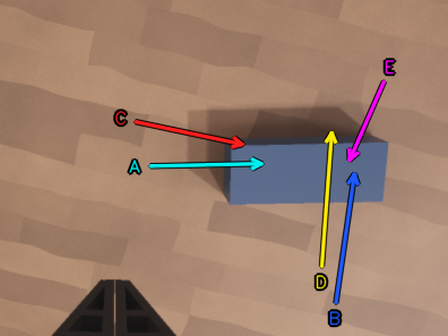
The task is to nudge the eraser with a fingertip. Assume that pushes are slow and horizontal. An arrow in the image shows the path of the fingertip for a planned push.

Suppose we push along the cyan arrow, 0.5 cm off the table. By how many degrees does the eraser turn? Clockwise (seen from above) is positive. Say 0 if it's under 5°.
0
